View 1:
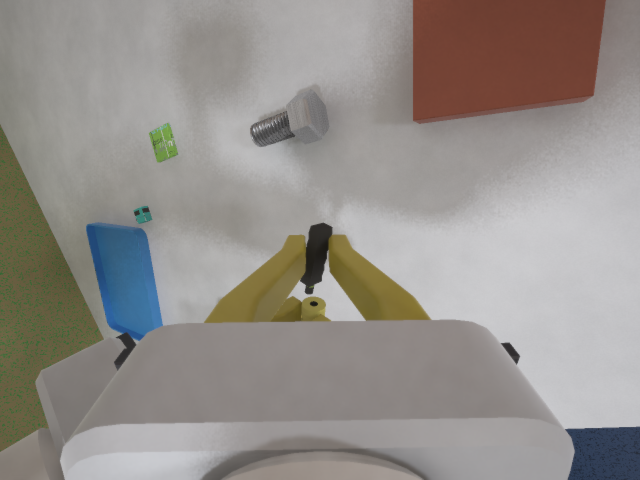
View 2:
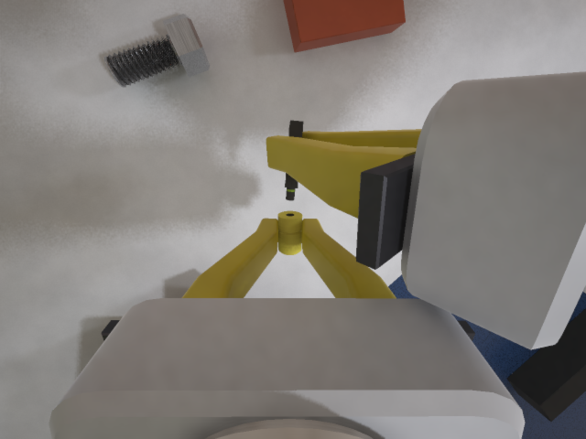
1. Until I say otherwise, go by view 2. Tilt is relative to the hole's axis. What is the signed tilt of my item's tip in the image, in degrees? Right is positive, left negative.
-4°
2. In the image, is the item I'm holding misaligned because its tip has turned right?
No
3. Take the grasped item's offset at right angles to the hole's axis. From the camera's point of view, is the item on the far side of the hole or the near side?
The near side
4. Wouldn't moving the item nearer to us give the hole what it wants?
No
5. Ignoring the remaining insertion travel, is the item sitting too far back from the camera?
No.
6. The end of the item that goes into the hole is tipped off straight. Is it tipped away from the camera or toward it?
toward
